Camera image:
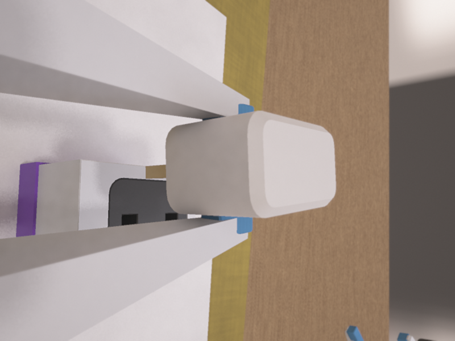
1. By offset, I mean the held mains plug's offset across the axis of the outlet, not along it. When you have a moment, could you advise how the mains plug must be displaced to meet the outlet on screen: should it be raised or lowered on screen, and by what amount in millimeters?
Lowered, 17.9 mm

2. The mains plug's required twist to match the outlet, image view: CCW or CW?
CW

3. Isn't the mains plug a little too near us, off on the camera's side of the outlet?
Yes
